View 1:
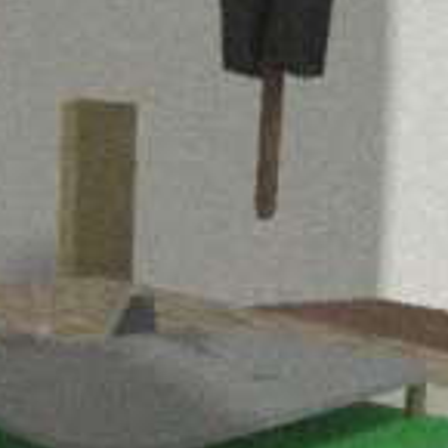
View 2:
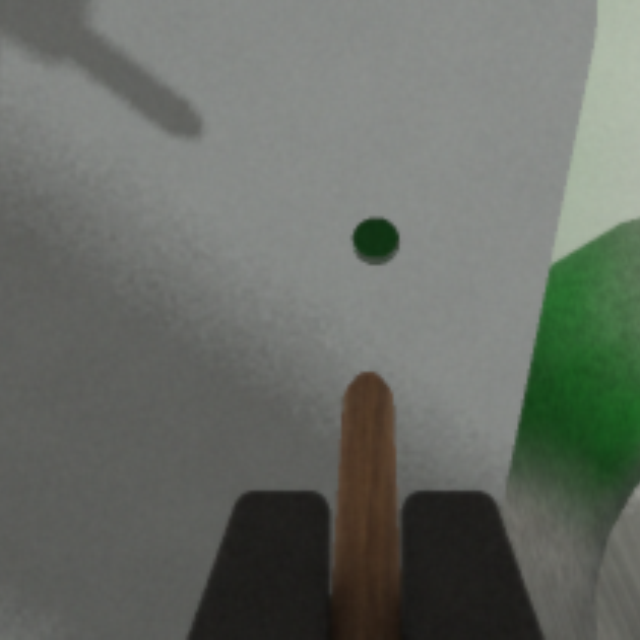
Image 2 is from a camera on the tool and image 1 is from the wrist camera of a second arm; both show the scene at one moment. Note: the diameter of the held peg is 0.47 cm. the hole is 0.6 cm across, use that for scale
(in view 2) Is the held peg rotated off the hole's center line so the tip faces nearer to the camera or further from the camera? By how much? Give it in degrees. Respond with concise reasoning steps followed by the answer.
If it were straight, the held peg would be seen about 28° from end-on
It's seen about 24° from end-on
Its back end leans 28 - 24 = 4° nearer to the camera, so its tip points further from the camera
Final answer: 4 deg further

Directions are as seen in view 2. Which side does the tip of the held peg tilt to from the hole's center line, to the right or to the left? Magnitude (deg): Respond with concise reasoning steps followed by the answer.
Tip at (368, 388)
30 mm back along its center line: (366, 589)
If it were straight, that would be at (369, 620)
The difference has a component of 2.8 px to the left
At about 14.78 px/mm, that's 2.8 / 14.78 = 0.2 mm
Its back end leans asin(0.2 / 30) = 0° that way
Final answer: 0 deg

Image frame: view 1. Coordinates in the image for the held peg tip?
(264, 219)

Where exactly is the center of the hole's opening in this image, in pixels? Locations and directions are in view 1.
(263, 377)

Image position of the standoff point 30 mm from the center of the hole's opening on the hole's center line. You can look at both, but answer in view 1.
(268, 240)

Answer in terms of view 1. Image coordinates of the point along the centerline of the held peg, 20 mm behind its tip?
(270, 127)

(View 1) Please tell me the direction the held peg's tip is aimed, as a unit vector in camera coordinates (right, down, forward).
[-0.06, 0.99, 0.12]

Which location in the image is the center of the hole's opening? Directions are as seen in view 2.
(375, 241)

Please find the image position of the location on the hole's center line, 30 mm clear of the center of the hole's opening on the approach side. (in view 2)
(378, 362)

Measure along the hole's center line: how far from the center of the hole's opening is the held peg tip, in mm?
34.6 mm

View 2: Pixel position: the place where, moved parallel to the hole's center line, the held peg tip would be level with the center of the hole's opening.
(367, 242)

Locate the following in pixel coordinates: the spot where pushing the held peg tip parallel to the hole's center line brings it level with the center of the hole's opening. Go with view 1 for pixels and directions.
(259, 377)

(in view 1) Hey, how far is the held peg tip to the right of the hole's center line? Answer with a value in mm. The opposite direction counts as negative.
-0.9

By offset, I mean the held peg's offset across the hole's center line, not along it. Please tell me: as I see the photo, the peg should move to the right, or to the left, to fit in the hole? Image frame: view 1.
To the right
